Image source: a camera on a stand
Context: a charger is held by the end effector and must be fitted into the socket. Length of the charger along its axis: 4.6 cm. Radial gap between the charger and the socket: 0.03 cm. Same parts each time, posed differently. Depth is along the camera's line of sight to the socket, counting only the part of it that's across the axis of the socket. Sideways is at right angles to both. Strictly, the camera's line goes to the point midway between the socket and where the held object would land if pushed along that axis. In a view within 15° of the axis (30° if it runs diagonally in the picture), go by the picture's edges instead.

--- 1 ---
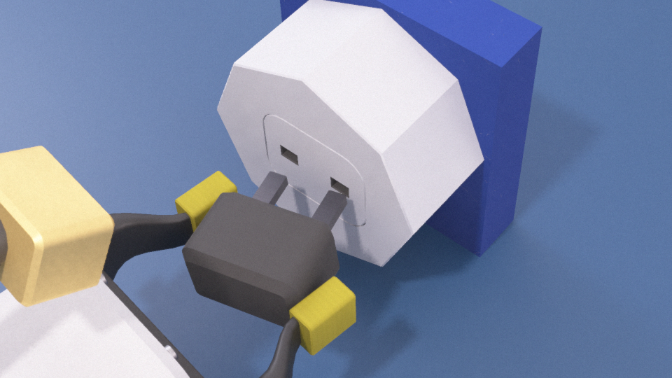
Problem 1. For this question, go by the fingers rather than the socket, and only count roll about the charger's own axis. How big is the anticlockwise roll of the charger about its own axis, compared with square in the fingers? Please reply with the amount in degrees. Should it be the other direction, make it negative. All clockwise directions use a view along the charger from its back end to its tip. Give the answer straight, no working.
4
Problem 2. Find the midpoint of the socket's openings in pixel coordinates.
(314, 171)

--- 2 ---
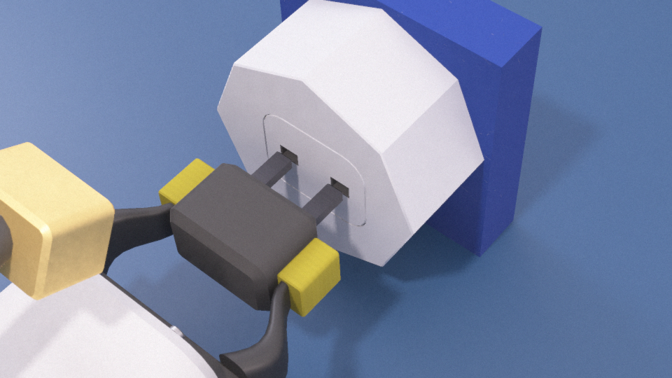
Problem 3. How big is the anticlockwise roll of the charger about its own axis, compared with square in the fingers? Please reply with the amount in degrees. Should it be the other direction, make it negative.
0
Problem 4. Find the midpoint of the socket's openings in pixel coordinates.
(314, 171)

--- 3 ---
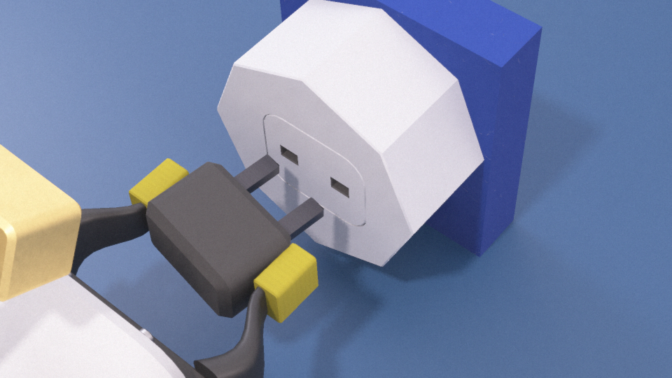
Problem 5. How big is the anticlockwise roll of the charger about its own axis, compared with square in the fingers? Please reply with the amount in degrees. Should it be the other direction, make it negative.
-6
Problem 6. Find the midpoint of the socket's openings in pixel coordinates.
(314, 171)
